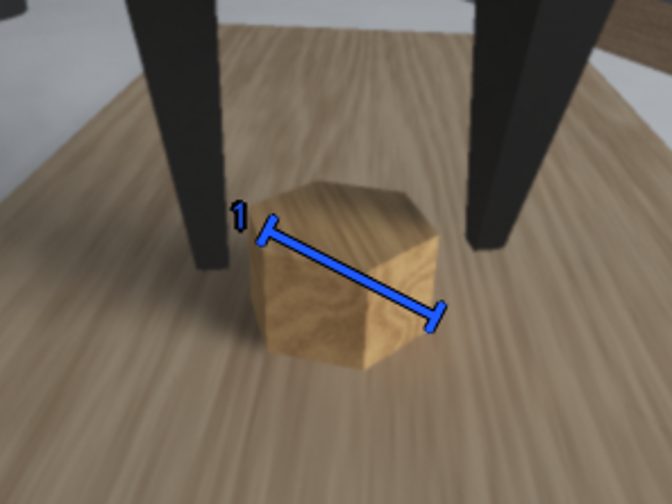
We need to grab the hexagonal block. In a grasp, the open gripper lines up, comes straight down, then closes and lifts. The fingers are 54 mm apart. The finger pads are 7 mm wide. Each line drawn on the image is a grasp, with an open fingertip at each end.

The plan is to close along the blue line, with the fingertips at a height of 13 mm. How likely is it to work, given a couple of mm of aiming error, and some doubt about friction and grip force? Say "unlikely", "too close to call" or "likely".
likely
